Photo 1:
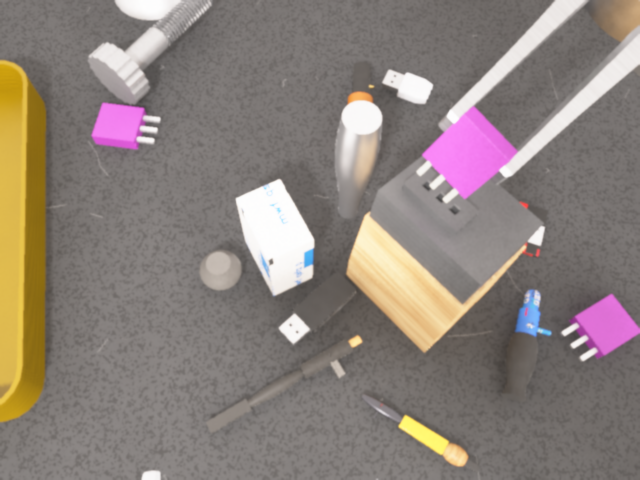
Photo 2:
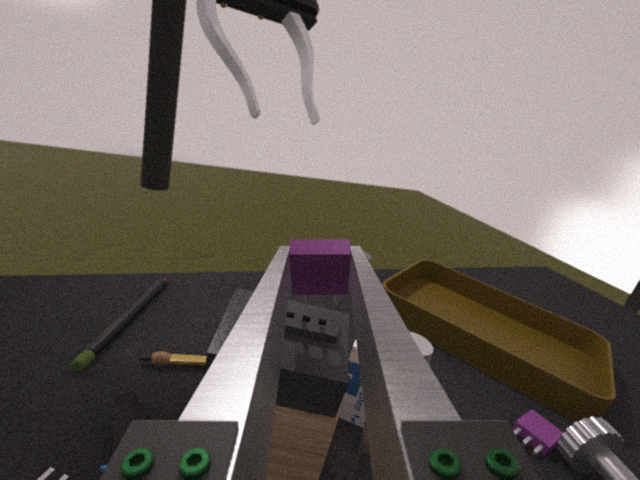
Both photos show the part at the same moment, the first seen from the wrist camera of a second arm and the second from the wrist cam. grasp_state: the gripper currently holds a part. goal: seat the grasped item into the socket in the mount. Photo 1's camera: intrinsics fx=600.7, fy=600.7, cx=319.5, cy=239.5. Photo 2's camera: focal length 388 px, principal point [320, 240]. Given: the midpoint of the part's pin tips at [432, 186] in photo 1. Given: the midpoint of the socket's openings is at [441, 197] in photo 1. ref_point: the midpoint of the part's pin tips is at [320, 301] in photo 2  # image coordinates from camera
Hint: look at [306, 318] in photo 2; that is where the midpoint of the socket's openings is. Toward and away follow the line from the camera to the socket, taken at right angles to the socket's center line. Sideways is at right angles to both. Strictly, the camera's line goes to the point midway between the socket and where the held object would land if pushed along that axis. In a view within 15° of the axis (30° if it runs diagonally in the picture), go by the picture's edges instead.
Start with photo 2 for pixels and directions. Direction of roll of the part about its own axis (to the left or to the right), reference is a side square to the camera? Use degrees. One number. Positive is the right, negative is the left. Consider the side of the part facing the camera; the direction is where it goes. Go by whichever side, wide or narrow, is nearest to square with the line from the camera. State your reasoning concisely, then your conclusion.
Across its tip, its midline runs from [300, 301] to [339, 301]
Square to the camera, that would run from [300, 301] to [339, 301]
So it's rolled about 0°
Answer: 0

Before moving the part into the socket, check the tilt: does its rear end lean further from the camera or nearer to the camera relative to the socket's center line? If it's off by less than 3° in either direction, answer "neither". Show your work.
If it were straight, the part would be seen about 54° from end-on
It's seen about 37° from end-on
Its rear end leans 54 - 37 = 17° nearer to the camera, so its tip points further from the camera
Answer: Nearer

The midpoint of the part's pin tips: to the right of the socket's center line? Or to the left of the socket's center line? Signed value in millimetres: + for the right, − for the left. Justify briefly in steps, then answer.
Tip at [320, 301], socket at [306, 318]
Gap along the axis ≈ 8.2 mm
Pushed straight in, it lands at [316, 314]
Its miss has a component of 8.0 px to the right
Scale that way ≈ 2.06 px/mm
Offset = 8.0 / 2.06 = 3.9 mm
Answer: 3.9

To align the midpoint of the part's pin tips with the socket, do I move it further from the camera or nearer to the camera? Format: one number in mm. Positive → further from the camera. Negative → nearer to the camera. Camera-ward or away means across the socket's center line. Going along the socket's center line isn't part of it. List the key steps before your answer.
Photo 2: tip at [320, 301], socket at [306, 318]
Photo 1: tip at [432, 186], socket at [441, 197]
Let g be the gap along the axis, d the offset away from photo 2's camera, and s the offset to the right in photo 2
s ≈ 3.9 mm
In photo 2 it looks 9.4 mm out along the axis: 0.77 g + 0.63 d - 0.01 s = 9.4
In photo 1 it looks 2.5 mm out along the axis: 0.6 g - 0.74 d + 0.3 s = 2.5
Solving: g = 8.3 mm, d = 4.9 mm
Answer: -4.9

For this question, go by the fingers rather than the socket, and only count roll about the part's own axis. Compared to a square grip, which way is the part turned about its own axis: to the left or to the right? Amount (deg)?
0°

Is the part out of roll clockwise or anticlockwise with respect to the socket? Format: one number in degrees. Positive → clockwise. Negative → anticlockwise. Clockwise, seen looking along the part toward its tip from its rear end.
-6

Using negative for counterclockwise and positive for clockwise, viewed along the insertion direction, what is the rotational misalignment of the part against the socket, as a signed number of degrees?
-6°

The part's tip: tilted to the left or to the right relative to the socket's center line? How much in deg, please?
Right, 10°

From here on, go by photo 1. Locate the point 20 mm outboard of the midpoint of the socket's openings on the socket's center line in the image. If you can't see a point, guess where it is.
[455, 171]

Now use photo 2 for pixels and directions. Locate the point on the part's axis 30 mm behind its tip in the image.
[320, 258]

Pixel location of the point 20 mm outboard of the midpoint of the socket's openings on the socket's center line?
[315, 285]

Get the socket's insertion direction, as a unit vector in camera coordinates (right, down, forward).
[-0.22, 0.86, 0.46]

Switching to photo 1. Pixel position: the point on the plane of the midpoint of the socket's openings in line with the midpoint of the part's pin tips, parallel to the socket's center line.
[427, 196]
